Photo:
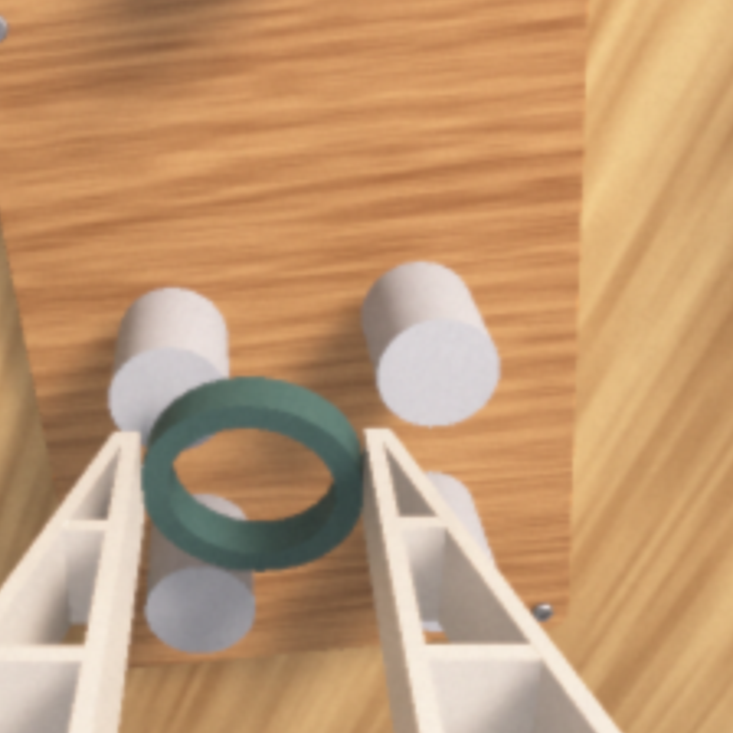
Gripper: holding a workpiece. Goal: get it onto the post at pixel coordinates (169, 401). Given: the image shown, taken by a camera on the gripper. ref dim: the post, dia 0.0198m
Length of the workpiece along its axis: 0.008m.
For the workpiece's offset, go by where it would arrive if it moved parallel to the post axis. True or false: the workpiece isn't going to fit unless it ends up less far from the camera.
True
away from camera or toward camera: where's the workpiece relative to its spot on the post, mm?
away from camera, 9.8 mm
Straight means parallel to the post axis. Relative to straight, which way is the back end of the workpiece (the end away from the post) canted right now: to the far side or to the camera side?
Far side
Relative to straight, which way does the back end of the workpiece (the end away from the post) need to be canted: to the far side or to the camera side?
Camera side
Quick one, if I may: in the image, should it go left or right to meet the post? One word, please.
left
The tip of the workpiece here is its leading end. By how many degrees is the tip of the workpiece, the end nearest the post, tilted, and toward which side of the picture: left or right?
6° to the right
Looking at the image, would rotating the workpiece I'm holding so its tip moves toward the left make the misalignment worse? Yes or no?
No
